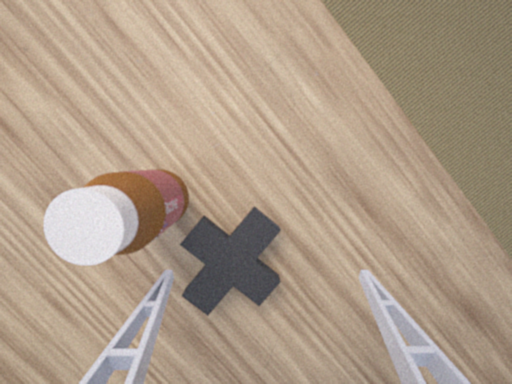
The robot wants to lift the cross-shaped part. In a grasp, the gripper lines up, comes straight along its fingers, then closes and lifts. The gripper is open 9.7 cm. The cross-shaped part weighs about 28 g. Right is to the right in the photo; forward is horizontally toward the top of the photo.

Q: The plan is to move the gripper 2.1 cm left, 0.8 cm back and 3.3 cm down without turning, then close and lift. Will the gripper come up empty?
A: Yes.
